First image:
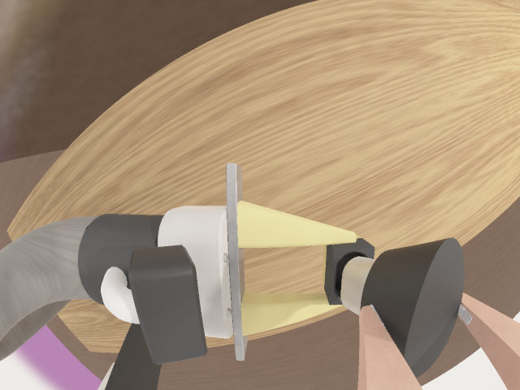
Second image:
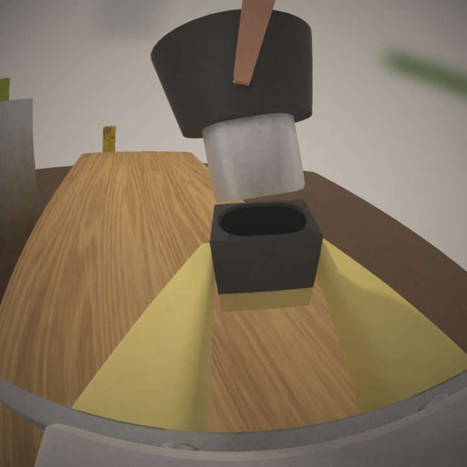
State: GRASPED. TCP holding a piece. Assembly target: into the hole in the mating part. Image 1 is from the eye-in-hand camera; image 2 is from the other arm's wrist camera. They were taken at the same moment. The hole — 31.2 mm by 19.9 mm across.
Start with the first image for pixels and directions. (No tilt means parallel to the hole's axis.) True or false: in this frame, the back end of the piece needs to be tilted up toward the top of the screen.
False
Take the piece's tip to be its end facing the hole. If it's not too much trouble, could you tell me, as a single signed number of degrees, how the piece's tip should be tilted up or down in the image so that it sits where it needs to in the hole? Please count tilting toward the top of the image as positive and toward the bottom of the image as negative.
+6.6°
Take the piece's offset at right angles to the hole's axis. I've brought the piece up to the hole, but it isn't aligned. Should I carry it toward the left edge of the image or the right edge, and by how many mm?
The right edge, 1.6 mm
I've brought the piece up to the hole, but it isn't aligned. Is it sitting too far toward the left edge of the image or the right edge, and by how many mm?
The left edge, 1.6 mm
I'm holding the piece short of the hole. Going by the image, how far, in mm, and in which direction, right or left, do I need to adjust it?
1.6 mm, right
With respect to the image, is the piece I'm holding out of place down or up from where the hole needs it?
up
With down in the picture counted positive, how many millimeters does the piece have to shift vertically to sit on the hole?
1.3 mm
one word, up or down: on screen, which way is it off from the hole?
up
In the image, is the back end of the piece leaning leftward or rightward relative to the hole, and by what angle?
Rightward, 21.7°
